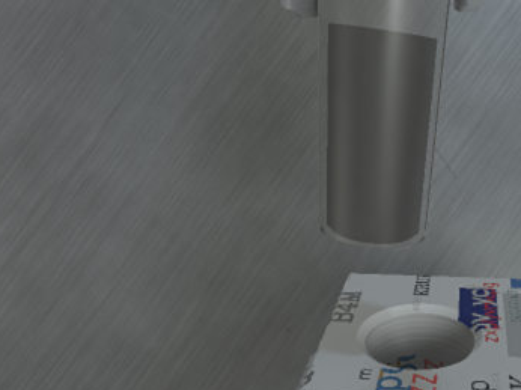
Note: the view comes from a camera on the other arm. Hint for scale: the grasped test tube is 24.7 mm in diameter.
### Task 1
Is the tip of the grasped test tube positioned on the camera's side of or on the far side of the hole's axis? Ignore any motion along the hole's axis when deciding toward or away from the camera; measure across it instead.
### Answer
Far side

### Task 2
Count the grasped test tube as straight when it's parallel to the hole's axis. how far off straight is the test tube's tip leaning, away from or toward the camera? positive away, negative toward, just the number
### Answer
-2°

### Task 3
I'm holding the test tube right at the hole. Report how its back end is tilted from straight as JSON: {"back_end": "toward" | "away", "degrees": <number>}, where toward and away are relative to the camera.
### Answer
{"back_end": "away", "degrees": 2}

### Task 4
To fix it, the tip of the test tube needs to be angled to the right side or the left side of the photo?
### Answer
It needs to be angled to the right side.

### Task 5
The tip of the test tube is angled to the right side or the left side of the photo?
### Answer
It is angled to the left side.

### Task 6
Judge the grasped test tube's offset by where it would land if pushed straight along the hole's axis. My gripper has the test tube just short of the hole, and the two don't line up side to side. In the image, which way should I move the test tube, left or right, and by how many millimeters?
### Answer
Right, 10.3 mm

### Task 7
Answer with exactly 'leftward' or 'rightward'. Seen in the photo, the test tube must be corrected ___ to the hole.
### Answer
rightward

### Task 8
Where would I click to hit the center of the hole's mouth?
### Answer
(420, 333)

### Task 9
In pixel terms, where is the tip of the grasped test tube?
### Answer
(373, 232)

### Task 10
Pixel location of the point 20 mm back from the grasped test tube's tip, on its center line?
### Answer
(377, 141)

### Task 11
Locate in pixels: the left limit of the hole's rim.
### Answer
(364, 335)

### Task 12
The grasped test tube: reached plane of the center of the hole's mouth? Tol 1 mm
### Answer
No

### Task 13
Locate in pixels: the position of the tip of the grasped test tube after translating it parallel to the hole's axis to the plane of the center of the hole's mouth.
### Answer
(379, 327)
